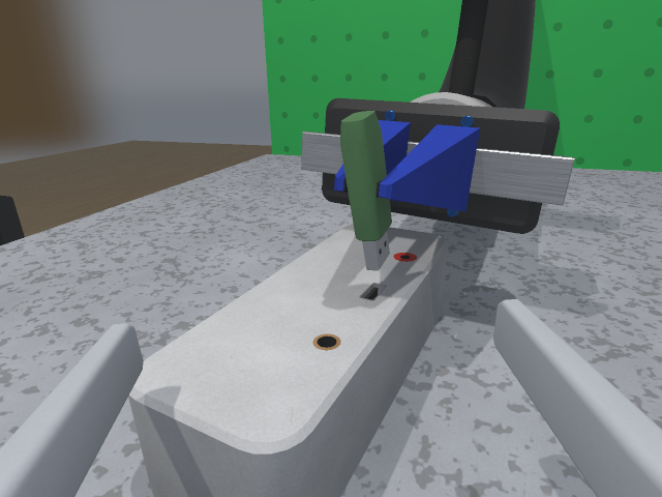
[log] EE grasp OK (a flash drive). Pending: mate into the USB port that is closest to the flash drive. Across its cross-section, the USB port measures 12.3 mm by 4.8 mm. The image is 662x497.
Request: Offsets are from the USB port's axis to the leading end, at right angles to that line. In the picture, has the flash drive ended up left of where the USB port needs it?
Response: No
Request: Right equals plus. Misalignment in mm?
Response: 1.5 mm
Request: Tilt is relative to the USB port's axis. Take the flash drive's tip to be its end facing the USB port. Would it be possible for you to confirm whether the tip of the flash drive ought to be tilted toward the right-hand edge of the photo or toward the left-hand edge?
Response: It ought to be tilted toward the left-hand edge.
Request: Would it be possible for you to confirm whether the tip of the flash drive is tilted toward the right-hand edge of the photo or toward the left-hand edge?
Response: It is tilted toward the right-hand edge.
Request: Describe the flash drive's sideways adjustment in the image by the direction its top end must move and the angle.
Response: Right, 8°
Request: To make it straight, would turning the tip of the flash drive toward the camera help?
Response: Yes
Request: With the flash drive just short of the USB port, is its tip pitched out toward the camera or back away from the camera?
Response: Back away from the camera
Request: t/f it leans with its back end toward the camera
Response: true
